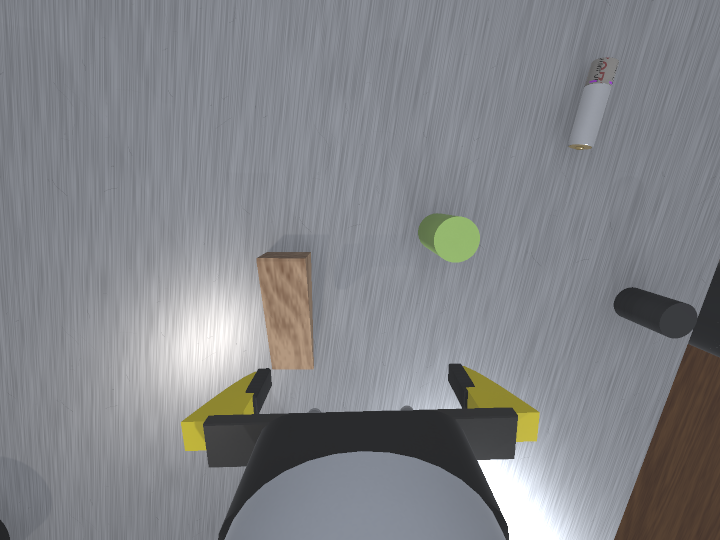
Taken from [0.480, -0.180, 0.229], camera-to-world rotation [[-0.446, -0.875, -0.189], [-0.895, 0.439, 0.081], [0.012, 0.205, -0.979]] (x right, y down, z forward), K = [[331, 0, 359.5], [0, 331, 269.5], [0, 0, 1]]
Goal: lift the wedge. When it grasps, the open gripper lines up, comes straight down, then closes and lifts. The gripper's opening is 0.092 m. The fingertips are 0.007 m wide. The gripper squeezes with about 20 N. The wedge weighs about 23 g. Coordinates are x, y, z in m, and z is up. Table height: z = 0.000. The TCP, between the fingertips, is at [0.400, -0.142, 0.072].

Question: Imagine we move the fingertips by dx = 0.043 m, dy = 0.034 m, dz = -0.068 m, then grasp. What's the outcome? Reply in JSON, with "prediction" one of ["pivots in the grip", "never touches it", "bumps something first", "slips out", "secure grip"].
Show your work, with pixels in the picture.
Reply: Open fingertips: [223, 297] and [353, 294]
Their height above the table: 0.004 m
Way in: clear.
The fingers overlap it by 0.015 m from their tips.
Width at the pads: 0.030 m
Once gripped, the pads press on it head-on.
Weight: about 23 g
Center of mass: [288, 300], 0.002 m horizontally from the middle of where it's gripped
The pads can hold that.
Answer: {"prediction": "secure grip"}

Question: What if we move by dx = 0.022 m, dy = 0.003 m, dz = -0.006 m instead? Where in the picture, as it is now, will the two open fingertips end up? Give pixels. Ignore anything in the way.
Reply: [248, 340] and [422, 335]

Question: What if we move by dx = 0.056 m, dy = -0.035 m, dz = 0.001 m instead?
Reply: [276, 253] and [469, 248]

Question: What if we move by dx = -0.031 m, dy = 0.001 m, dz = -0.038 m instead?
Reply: [307, 386] and [449, 382]

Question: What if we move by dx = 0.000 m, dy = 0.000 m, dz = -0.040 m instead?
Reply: [287, 344] and [430, 340]

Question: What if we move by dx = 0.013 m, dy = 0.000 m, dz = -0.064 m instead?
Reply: [285, 314] and [416, 311]

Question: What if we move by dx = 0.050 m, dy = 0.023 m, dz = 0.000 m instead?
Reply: [181, 314] and [366, 309]

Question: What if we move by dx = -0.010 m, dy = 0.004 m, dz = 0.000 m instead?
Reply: [274, 395] and [449, 391]

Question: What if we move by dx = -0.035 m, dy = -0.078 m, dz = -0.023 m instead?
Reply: [426, 350] and [581, 346]
